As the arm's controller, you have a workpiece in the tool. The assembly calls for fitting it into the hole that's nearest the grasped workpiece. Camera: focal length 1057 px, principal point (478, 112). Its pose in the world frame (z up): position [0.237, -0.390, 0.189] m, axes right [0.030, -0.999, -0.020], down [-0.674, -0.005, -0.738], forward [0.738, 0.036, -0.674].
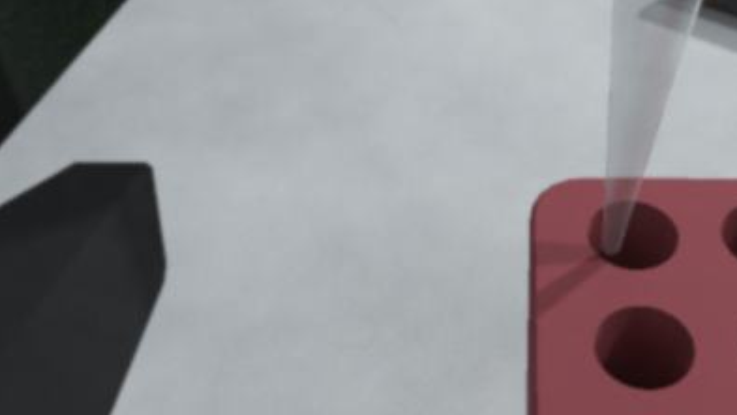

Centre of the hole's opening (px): (632, 234)
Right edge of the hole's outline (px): (678, 240)
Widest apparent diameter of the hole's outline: 93 px
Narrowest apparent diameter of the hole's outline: 69 px
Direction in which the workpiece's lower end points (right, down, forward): [-0.03, 0.74, 0.68]
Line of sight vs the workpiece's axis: 41 degrees
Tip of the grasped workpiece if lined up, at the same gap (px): (633, 230)
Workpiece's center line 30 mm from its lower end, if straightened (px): (627, 79)
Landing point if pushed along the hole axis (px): (609, 252)
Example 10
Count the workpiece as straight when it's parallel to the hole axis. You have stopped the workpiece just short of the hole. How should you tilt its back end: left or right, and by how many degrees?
Left, 3°
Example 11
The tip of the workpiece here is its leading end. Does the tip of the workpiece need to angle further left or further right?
Further right
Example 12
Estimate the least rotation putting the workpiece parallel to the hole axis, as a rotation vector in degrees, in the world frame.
[-3, 0, 0]
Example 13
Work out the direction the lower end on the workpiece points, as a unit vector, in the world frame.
[0.00, 0.05, -1.00]
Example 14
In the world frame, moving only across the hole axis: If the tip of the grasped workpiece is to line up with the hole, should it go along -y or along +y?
-y
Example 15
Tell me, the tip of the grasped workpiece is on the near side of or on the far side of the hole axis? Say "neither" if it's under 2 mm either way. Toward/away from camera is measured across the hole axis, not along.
Near side
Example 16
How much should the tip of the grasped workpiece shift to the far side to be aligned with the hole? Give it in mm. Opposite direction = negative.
+3.8
